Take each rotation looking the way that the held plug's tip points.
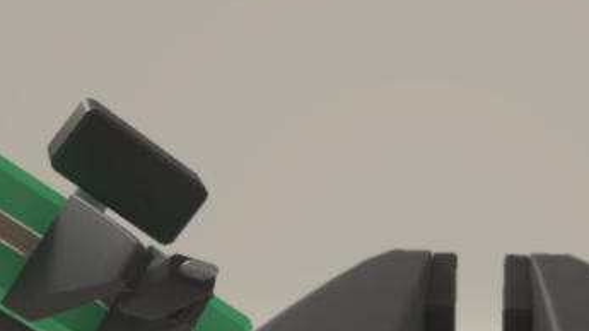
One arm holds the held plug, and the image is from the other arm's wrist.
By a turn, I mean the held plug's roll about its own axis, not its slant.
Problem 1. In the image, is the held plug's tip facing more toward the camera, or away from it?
Toward

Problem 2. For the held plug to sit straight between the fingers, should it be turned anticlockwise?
Yes

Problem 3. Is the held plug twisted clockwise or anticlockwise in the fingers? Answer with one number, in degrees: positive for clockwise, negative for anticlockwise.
17
